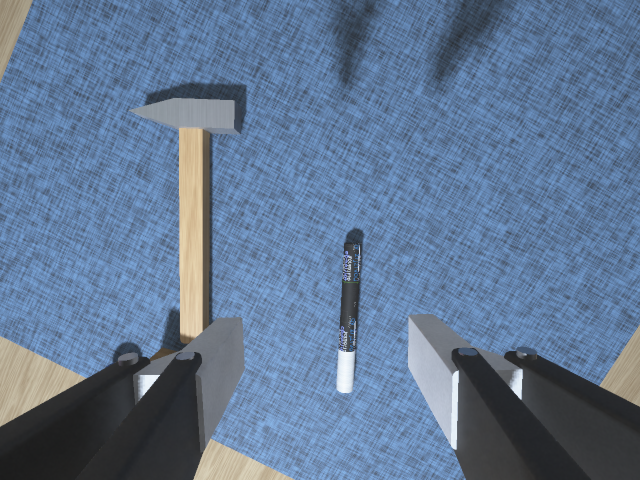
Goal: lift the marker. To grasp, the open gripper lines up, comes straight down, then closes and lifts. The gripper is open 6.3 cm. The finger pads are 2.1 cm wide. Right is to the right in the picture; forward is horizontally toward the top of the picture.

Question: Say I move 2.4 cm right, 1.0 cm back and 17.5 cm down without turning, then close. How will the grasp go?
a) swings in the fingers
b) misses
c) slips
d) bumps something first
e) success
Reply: e
